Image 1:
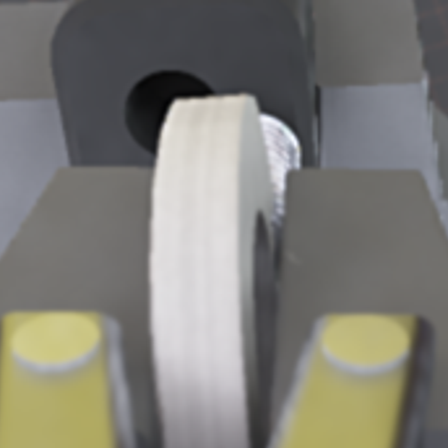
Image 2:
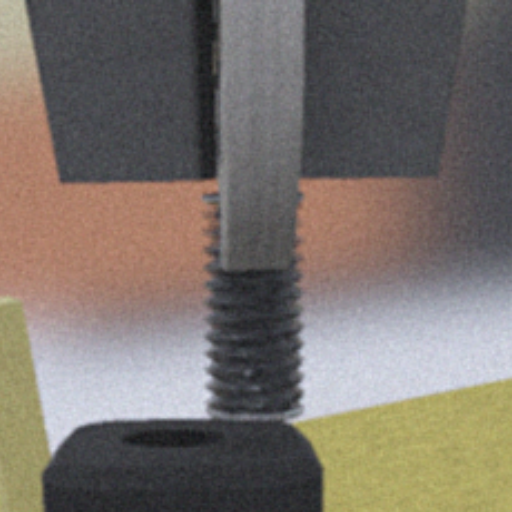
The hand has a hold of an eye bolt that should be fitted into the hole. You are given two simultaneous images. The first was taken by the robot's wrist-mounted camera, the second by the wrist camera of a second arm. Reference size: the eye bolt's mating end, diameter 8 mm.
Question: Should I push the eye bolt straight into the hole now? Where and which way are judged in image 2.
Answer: No. Tilt the eye bolt's back end 2° to the far side, pivoting on its tip. Move the eye bolt 7 mm left and 3 mm to the far side. Then guide it straight in.
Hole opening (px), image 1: [172, 114]
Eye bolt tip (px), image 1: [253, 153]
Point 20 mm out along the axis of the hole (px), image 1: [146, 230]
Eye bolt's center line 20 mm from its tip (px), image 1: [240, 286]
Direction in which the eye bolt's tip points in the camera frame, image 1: [0.00, -0.47, 0.88]
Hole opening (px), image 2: [172, 438]
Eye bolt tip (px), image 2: [255, 413]
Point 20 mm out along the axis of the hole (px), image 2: [166, 180]
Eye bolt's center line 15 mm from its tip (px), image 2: [252, 214]
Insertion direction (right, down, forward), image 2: [0.01, 0.97, 0.26]
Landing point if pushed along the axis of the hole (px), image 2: [255, 443]
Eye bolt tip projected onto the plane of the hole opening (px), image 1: [254, 141]
